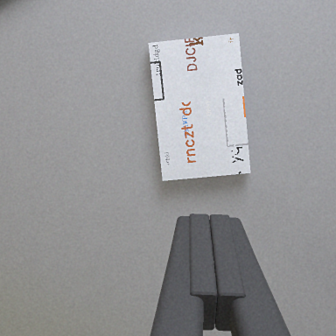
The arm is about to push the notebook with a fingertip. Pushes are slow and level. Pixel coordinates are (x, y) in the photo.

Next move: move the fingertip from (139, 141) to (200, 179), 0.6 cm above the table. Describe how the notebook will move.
It slides, and turns counterclockwise by about 30° (seen from above).

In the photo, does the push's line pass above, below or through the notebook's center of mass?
Below it

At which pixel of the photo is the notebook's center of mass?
(199, 108)

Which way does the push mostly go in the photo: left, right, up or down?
right
